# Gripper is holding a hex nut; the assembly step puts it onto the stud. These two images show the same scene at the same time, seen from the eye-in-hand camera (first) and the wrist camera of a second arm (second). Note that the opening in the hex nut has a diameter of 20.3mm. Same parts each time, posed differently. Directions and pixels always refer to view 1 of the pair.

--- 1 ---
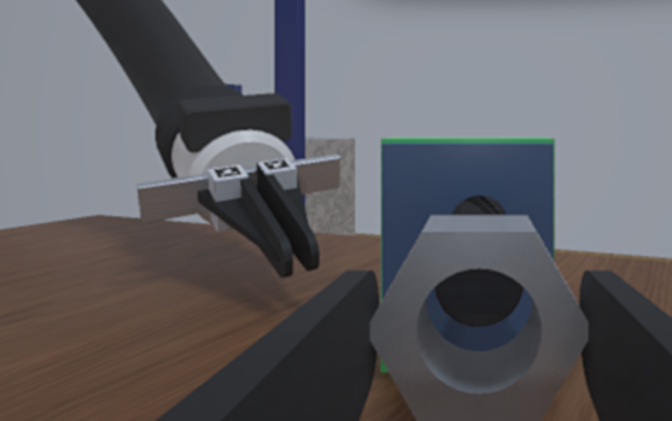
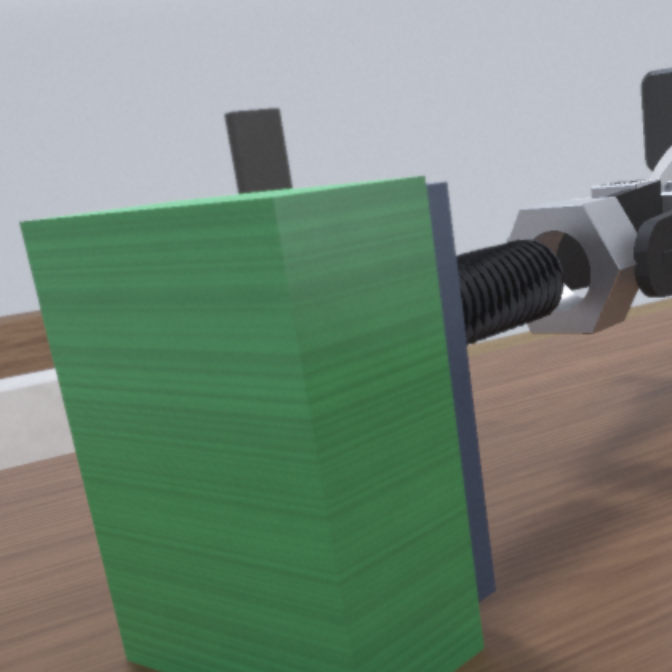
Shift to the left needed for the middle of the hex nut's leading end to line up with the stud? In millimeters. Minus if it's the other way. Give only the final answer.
0.0
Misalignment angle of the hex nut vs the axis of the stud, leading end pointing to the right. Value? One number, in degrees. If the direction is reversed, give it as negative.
0
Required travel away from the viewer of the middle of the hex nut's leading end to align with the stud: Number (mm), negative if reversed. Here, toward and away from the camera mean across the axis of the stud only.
0.0
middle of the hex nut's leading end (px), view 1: (479, 298)

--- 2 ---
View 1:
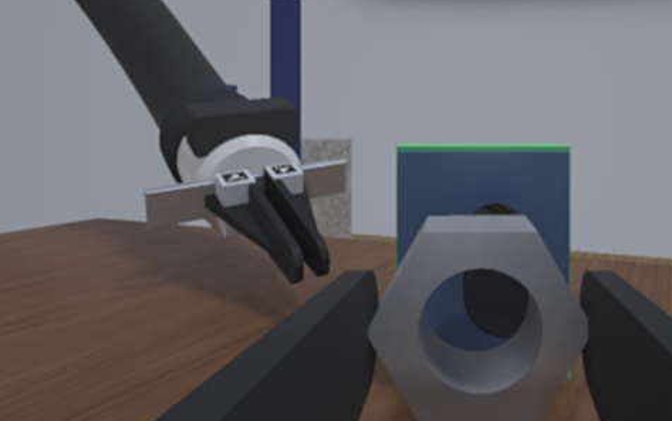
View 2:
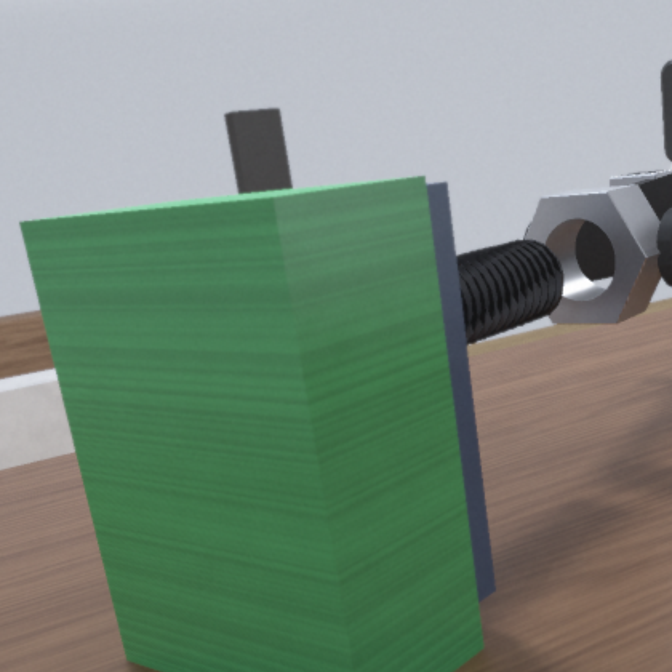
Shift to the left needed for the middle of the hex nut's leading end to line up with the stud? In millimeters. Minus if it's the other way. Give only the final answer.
-6.5
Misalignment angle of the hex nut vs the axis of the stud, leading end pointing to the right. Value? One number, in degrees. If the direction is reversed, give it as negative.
-2
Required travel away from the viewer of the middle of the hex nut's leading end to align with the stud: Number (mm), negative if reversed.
3.3
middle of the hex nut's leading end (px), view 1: (476, 298)

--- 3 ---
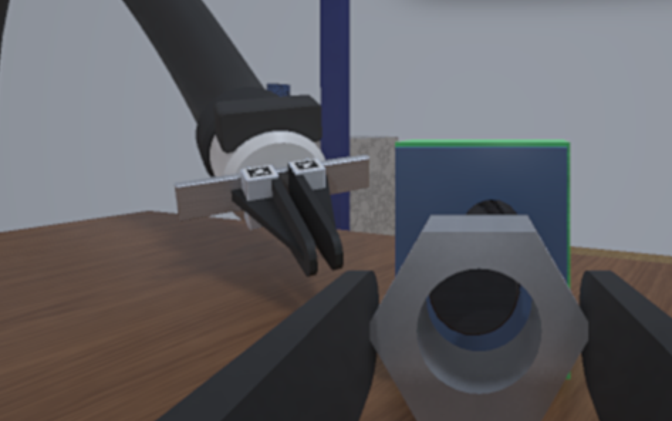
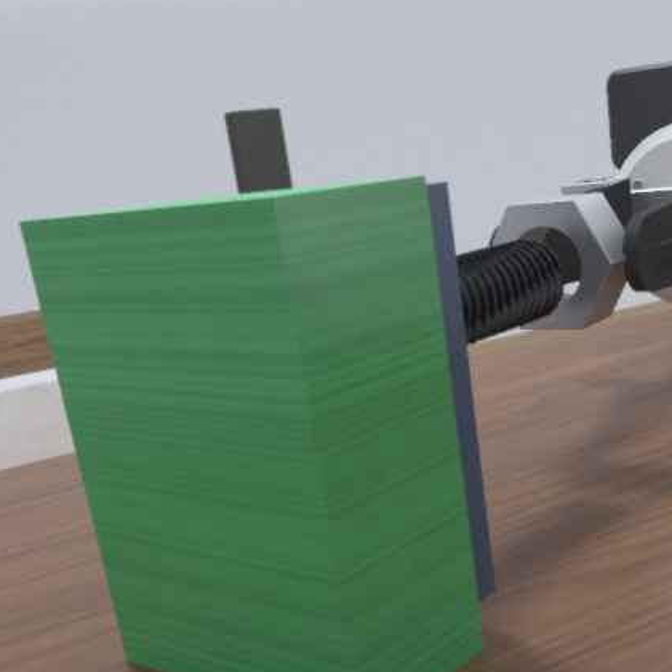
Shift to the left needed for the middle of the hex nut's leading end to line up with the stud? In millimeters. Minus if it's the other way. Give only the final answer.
1.6
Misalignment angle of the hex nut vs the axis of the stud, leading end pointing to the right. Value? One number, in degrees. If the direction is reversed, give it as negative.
-4
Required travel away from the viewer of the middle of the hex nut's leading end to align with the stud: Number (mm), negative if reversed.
1.9
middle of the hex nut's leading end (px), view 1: (479, 298)

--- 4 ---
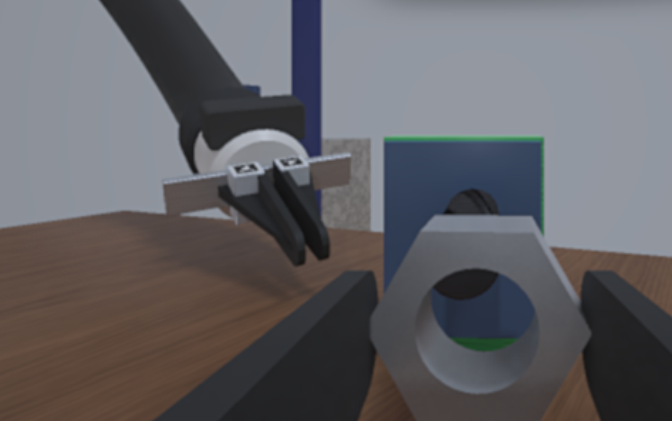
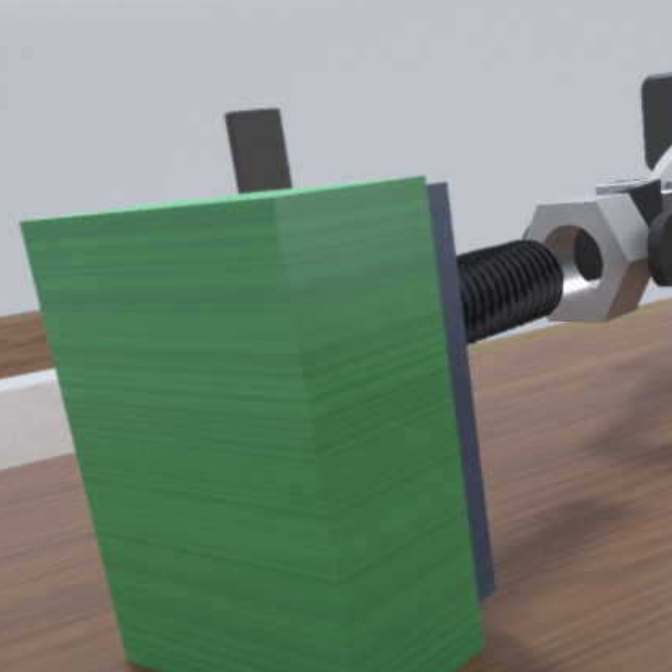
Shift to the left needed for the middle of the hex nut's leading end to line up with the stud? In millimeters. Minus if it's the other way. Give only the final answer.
5.9
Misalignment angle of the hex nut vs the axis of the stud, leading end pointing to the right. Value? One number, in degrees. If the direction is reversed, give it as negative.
2
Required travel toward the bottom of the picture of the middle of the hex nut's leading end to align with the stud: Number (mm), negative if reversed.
-0.4
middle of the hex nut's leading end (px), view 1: (483, 298)
